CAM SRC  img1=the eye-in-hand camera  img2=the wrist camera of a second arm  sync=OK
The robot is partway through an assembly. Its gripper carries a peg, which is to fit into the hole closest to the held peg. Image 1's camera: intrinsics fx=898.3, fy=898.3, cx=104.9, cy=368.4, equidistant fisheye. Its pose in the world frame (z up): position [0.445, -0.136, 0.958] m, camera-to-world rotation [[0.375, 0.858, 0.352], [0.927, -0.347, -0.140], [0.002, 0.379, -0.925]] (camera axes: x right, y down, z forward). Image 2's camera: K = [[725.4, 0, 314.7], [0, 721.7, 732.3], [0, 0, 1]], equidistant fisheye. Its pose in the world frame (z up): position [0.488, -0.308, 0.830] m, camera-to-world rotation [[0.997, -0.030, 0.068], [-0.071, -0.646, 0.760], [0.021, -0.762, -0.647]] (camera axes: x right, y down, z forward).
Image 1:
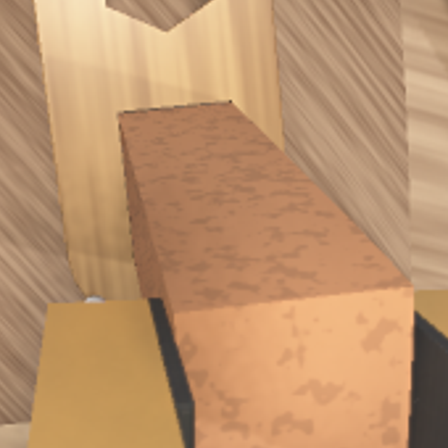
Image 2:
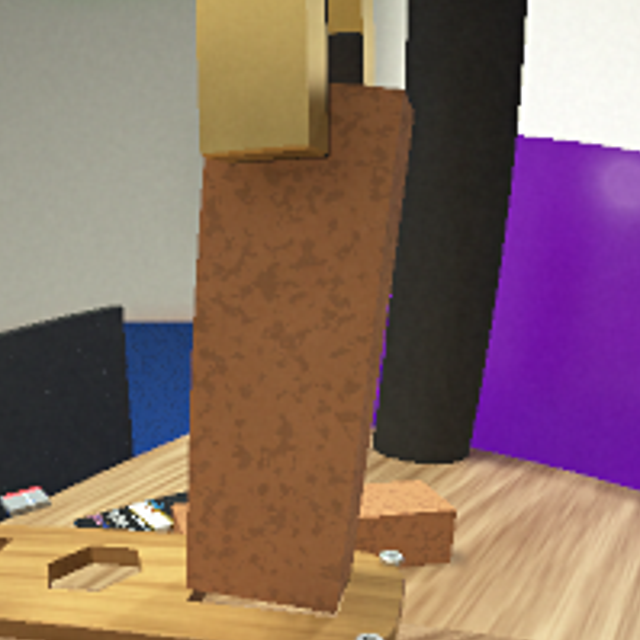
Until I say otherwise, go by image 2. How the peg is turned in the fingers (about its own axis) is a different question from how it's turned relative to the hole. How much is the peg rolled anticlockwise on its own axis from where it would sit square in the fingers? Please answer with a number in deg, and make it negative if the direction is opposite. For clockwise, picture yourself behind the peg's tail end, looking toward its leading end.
+5
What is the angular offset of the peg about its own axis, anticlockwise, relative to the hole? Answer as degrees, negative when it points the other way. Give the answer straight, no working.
0
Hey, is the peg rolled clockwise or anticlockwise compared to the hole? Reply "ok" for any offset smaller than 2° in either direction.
ok
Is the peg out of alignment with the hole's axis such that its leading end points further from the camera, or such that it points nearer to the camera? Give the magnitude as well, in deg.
0°
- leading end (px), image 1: (182, 185)
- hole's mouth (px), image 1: (182, 184)
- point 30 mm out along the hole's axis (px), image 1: (193, 209)
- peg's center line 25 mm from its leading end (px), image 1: (195, 213)
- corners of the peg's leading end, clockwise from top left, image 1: (118, 114), (232, 102), (243, 253), (135, 265)
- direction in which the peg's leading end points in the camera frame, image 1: [-0.04, -0.44, 0.90]
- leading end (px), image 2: (272, 577)
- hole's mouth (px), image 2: (272, 583)
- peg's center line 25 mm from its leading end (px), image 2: (279, 491)
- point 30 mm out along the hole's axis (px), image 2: (272, 480)
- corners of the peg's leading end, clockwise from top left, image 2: (219, 545), (352, 567), (335, 614), (186, 588)
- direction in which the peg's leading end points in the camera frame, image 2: [-0.10, 0.77, 0.64]
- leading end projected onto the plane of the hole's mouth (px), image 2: (272, 583)
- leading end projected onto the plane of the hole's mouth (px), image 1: (182, 184)
